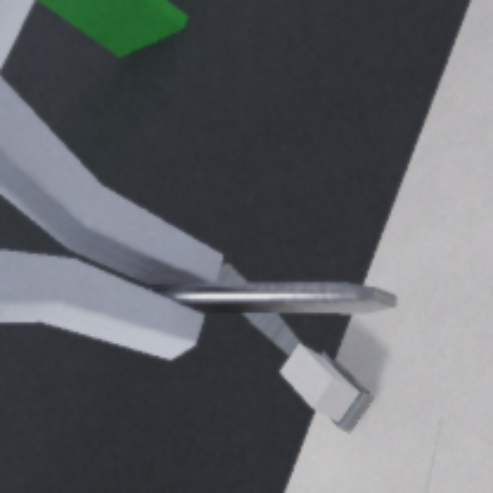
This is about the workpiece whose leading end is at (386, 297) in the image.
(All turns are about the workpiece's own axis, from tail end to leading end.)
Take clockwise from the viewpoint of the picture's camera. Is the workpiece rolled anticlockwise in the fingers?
yes
